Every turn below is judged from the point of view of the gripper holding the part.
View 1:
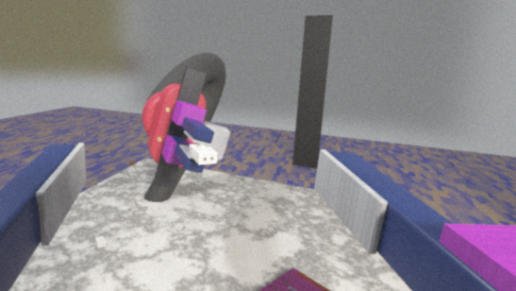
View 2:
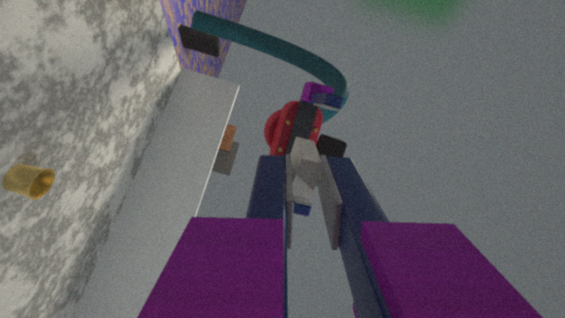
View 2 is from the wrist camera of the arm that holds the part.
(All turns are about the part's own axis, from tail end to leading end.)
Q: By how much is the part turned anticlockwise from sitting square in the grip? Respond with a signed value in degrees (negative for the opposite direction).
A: -15.0
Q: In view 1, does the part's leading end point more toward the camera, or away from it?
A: Toward
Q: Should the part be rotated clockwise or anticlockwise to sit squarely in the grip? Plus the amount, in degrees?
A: 15.0° anticlockwise
